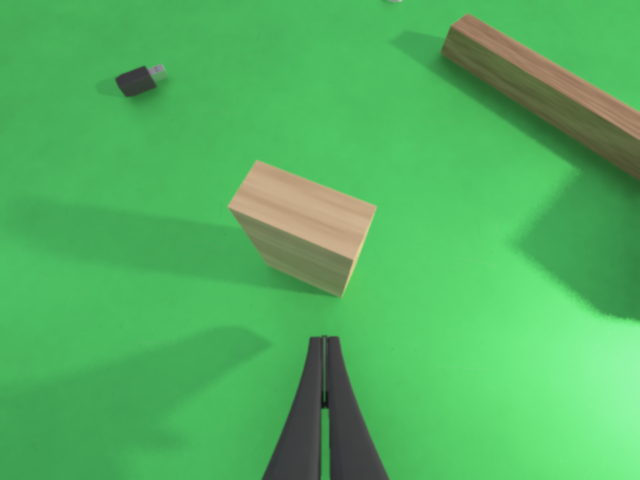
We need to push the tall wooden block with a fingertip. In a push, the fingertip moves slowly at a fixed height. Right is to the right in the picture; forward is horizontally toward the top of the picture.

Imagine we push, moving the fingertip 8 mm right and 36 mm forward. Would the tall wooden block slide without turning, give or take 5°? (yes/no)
no

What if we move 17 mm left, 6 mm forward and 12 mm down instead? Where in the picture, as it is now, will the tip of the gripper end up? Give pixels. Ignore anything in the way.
(293, 332)

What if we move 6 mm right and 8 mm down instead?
(336, 344)

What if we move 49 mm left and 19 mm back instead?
(223, 385)
